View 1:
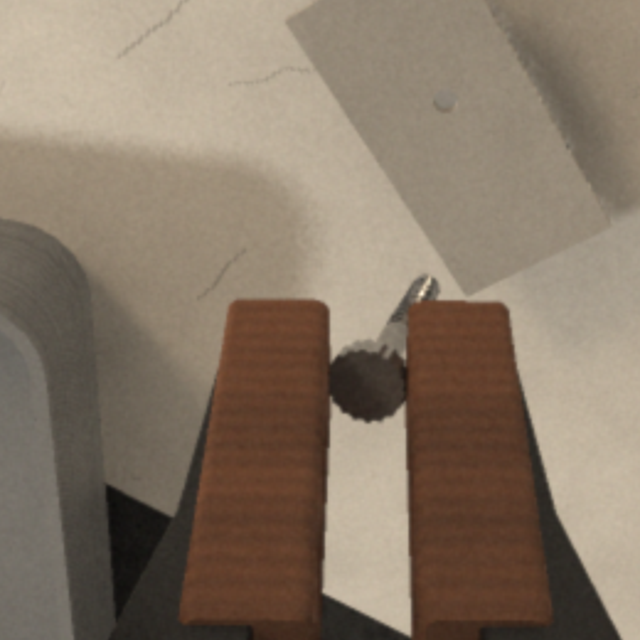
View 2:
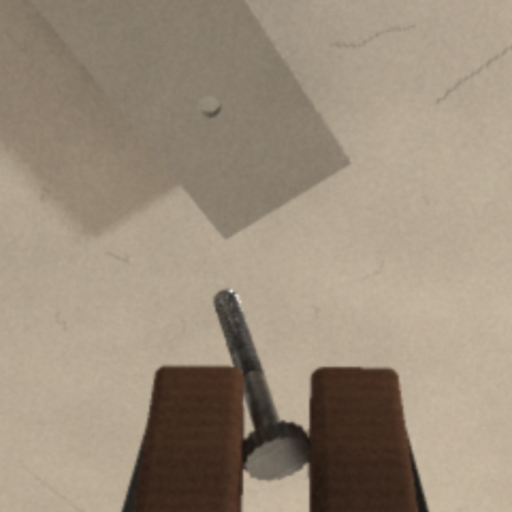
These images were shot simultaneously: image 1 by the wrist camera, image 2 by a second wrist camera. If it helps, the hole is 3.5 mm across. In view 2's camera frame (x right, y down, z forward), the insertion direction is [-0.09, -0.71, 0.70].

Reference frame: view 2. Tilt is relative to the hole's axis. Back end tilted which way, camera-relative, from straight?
Away from the camera.

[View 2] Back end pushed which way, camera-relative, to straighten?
Toward the camera.

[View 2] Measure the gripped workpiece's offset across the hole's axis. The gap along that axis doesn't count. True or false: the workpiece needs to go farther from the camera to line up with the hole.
True

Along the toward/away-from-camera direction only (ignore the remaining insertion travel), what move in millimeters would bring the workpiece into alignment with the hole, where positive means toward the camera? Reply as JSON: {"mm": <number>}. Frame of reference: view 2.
{"mm": -0.6}

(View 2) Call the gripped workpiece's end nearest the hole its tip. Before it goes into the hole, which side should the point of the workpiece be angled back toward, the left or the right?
It should be angled back toward the right.
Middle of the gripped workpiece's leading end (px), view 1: (426, 287)
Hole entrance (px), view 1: (445, 101)
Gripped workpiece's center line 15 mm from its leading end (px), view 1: (390, 345)
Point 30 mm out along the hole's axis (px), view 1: (435, 199)
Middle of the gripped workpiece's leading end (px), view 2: (225, 298)
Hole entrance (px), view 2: (209, 107)
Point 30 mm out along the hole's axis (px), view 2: (218, 214)
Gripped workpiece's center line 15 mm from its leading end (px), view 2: (257, 394)
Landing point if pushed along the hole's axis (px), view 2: (209, 103)
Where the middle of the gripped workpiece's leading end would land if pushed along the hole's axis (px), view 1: (445, 105)
